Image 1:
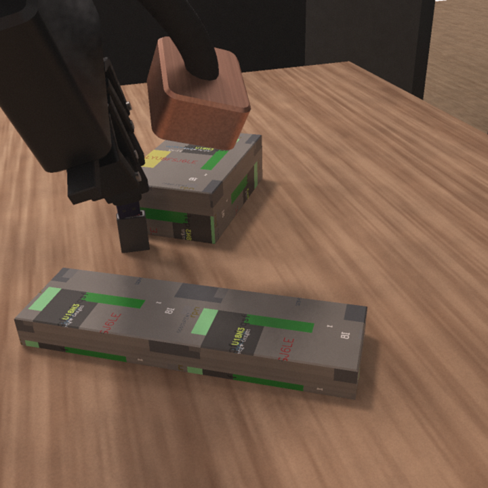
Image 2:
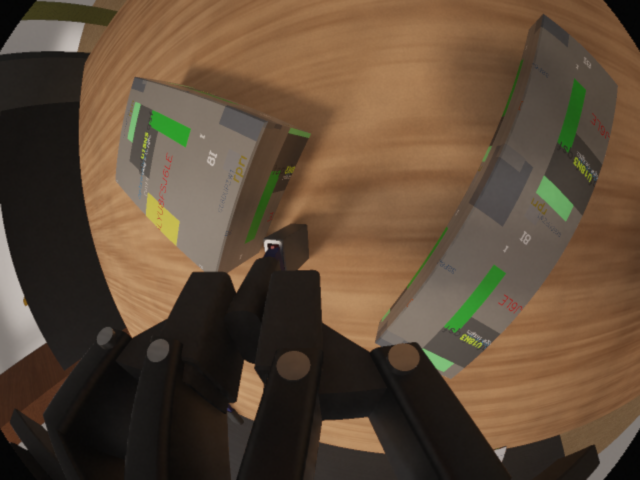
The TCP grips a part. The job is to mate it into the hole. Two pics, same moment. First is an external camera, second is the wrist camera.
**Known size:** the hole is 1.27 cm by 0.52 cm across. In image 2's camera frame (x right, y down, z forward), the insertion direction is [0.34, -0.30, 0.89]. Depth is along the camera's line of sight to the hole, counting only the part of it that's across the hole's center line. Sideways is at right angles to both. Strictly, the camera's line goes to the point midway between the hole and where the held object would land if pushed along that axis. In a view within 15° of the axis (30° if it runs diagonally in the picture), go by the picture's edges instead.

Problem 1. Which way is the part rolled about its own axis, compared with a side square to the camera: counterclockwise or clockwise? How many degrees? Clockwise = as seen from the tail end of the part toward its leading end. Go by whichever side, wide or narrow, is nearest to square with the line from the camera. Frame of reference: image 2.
Counterclockwise, 33.2 degrees
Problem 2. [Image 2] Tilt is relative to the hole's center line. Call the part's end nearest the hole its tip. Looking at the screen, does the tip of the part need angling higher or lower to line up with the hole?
Lower
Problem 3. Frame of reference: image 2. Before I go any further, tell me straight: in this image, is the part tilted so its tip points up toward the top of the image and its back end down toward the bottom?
Yes
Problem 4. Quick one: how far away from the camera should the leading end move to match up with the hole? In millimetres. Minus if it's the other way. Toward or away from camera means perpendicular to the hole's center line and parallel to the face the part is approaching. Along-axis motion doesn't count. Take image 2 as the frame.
0.7
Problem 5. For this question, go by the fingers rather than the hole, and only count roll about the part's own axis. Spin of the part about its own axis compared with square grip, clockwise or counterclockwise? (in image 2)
Counterclockwise
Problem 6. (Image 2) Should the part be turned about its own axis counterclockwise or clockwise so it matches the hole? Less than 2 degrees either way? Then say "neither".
Clockwise
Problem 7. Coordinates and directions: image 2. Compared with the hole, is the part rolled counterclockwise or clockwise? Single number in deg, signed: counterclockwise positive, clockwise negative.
8.3
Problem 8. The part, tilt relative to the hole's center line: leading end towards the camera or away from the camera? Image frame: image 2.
Away
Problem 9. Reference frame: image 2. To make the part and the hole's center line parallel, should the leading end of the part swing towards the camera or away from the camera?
Towards
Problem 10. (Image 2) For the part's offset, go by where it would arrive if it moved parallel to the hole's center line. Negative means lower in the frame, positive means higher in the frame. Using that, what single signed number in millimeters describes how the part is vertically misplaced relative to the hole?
-1.5 mm
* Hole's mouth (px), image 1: (130, 214)
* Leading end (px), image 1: (129, 214)
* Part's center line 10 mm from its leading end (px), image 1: (127, 201)
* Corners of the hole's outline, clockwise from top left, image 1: (119, 213), (142, 211), (142, 215), (119, 218)
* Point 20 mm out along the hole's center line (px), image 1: (126, 181)
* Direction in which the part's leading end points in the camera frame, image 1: [-0.03, 0.64, 0.77]
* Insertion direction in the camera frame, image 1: [0.03, 0.86, 0.51]
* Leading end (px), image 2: (277, 263)
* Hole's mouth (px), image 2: (274, 260)
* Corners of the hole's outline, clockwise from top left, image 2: (266, 242), (279, 243), (283, 277), (270, 275)
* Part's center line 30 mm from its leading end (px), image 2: (258, 315)
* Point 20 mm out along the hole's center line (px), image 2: (241, 285)
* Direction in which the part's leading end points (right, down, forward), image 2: [-0.01, -0.32, 0.95]
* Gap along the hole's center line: 1.2 mm
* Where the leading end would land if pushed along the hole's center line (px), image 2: (278, 262)
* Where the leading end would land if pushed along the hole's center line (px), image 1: (129, 215)
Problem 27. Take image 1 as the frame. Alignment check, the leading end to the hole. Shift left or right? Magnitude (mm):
Right, 0.8 mm
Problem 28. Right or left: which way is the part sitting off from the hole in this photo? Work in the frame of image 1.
left
